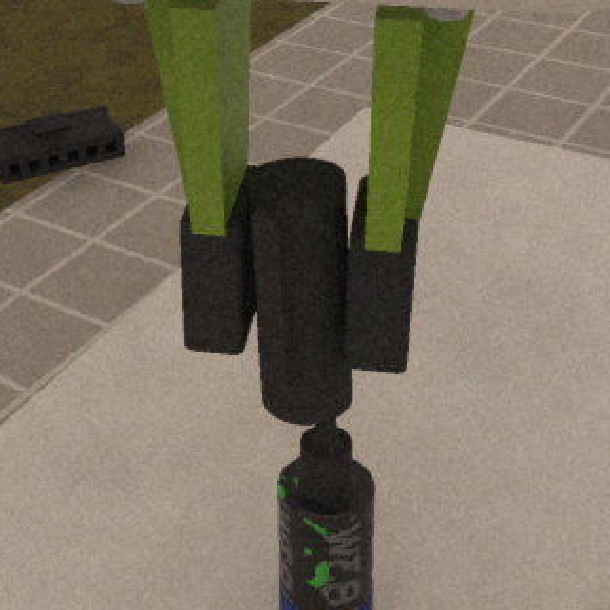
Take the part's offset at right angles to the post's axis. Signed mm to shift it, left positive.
-2.9 mm
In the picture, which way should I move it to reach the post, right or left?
right
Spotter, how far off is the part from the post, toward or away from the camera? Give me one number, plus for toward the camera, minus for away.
+0.8 mm
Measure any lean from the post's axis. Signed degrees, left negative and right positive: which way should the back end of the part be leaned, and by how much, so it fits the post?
+2°
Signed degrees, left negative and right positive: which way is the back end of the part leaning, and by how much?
-2°
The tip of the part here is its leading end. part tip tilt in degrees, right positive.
2
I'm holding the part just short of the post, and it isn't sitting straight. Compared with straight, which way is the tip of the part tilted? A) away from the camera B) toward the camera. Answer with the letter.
B
